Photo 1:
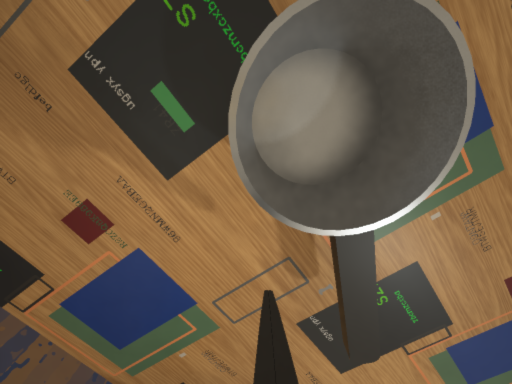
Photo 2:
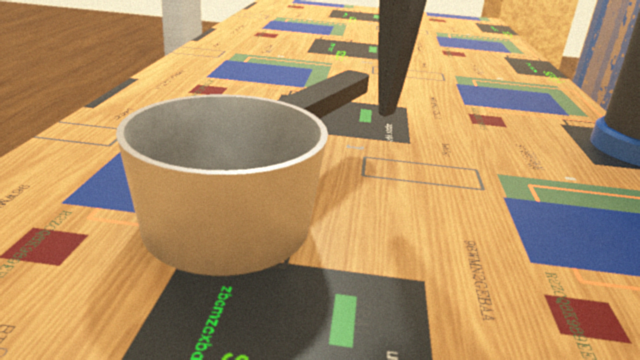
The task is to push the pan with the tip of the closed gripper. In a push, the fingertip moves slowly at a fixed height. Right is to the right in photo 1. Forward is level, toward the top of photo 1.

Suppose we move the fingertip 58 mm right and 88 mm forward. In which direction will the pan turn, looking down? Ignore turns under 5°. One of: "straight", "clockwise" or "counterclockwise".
counterclockwise

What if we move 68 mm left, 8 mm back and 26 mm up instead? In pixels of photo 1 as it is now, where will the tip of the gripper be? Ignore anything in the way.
(146, 344)
